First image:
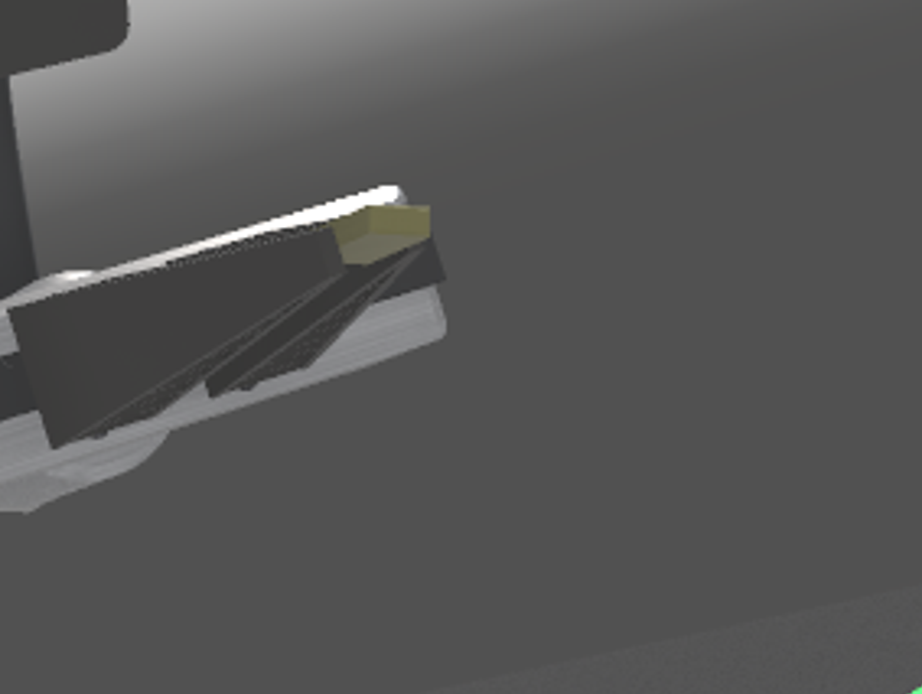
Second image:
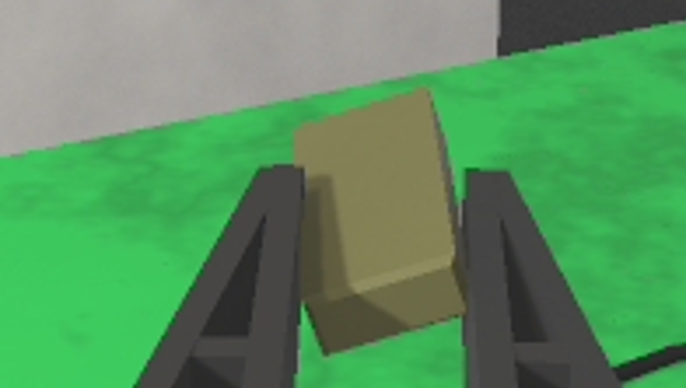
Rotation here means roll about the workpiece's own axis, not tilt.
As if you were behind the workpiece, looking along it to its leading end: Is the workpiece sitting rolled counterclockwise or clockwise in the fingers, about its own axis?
counterclockwise
